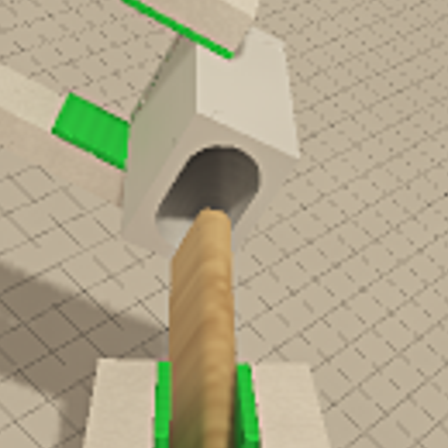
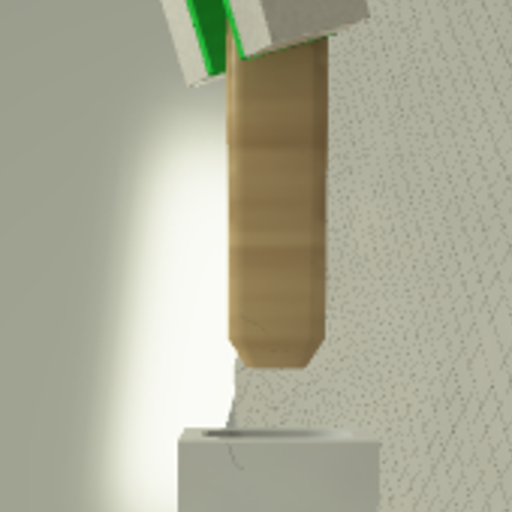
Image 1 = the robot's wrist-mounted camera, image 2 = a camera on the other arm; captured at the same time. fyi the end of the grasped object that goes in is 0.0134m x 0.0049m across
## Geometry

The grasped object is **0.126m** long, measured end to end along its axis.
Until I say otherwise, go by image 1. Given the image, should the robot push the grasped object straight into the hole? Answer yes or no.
Yes. It's lined up and straight, so push it straight in.
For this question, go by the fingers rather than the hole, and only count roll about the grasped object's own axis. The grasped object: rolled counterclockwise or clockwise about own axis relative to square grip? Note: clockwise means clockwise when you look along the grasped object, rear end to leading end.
clockwise
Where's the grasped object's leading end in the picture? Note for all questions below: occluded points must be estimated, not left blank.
x=200, y=229
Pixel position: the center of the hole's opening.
x=207, y=200
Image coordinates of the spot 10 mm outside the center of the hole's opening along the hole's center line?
x=208, y=236
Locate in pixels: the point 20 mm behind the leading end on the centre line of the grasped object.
x=200, y=312
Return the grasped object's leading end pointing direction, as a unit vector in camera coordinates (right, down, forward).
[0.01, -0.58, 0.82]
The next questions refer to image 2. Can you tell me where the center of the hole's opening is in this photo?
x=276, y=433
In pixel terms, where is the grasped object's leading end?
x=276, y=367
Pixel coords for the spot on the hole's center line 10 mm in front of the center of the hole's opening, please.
x=276, y=361
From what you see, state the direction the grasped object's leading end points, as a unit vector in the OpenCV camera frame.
[0.00, 0.99, 0.14]
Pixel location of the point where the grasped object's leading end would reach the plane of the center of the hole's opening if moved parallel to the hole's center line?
x=276, y=434
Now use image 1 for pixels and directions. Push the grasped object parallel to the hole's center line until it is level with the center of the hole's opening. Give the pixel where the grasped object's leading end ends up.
x=199, y=195
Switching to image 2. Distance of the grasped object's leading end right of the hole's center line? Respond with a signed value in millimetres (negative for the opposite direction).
-0.1
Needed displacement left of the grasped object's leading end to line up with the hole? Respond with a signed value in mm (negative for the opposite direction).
-0.1
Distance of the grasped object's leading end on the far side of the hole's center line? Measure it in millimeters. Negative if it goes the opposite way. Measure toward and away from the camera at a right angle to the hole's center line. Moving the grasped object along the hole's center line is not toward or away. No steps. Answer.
-1.5
